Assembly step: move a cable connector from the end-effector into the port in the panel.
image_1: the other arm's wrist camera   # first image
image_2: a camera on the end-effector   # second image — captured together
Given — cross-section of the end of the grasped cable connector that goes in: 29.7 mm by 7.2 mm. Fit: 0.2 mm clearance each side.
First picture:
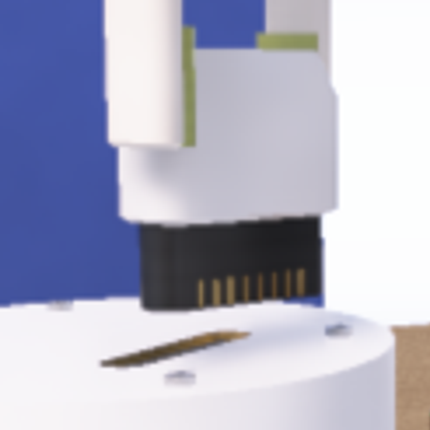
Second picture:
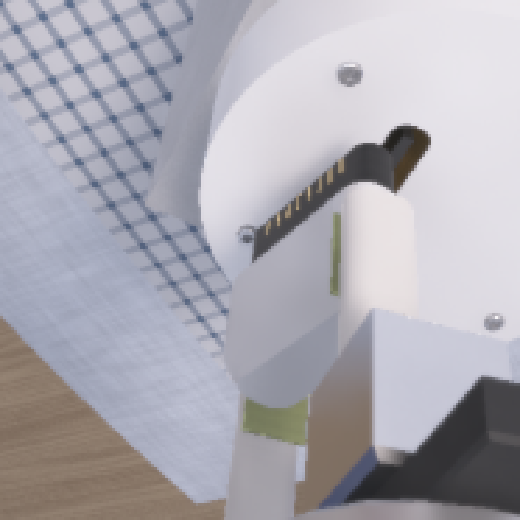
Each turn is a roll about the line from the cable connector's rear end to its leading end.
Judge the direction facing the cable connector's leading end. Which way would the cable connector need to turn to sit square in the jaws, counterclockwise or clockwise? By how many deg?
19° clockwise
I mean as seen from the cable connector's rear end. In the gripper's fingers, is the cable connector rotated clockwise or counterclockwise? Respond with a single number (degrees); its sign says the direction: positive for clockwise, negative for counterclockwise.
19
